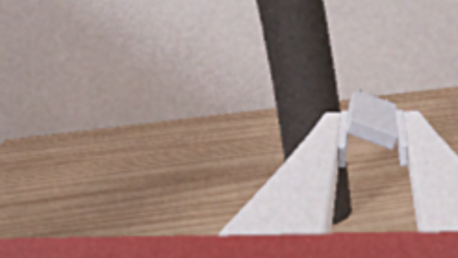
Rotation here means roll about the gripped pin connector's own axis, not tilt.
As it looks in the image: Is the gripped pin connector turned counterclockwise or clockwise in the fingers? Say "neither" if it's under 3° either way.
Clockwise
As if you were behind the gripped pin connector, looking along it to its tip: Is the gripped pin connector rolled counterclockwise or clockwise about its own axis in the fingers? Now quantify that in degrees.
Clockwise, 22°
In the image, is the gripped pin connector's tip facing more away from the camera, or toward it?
Away
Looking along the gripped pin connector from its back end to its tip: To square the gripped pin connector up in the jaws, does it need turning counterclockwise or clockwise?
Counterclockwise
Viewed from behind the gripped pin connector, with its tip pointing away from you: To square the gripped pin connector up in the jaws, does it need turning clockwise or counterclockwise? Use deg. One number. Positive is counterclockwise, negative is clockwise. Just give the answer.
+22
